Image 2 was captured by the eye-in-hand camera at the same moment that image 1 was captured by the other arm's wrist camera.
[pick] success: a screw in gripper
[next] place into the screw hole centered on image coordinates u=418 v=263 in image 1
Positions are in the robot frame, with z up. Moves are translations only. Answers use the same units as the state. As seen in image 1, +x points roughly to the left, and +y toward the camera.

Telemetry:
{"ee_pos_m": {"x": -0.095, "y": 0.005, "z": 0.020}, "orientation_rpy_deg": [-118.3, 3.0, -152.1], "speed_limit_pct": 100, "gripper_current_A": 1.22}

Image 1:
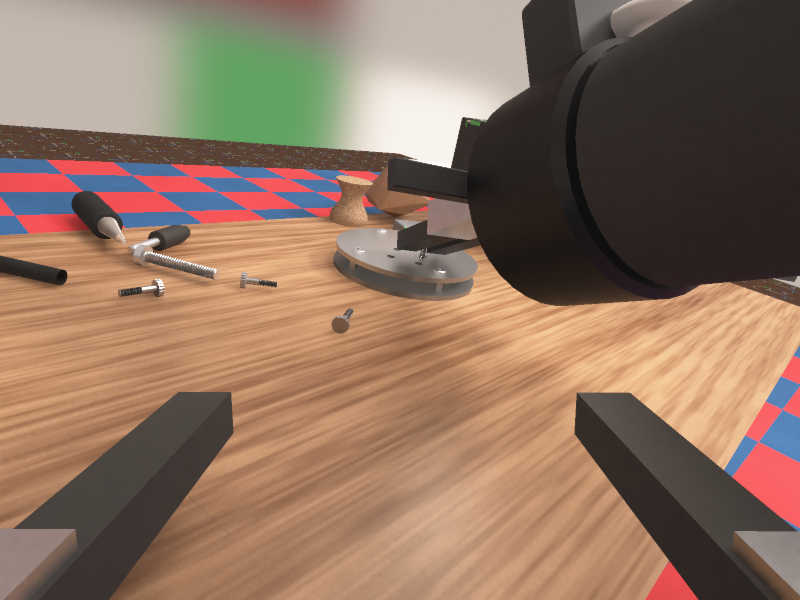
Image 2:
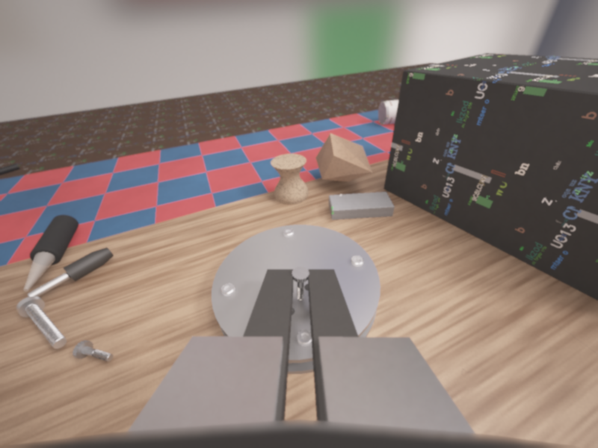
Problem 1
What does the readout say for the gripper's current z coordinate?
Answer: 0.020 m

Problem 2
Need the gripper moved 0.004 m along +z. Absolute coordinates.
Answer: {"x": -0.095, "y": 0.005, "z": 0.024}
